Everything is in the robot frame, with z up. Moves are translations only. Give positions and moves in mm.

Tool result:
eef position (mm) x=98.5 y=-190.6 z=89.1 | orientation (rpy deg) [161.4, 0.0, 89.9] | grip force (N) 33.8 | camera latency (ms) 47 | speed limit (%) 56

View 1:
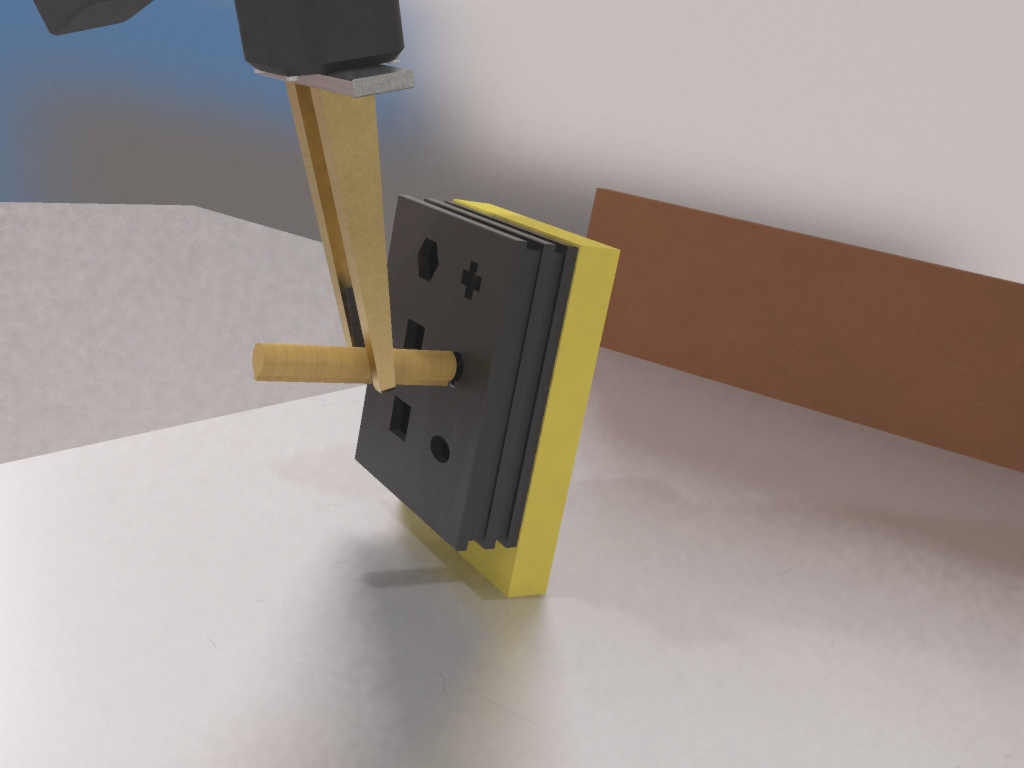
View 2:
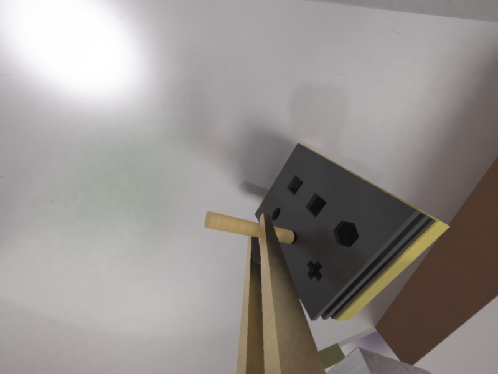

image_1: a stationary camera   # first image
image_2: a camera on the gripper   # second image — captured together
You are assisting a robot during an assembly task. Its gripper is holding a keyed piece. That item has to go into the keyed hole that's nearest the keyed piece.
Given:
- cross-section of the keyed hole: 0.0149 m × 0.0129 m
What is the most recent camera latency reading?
47 ms
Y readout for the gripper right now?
-190.6
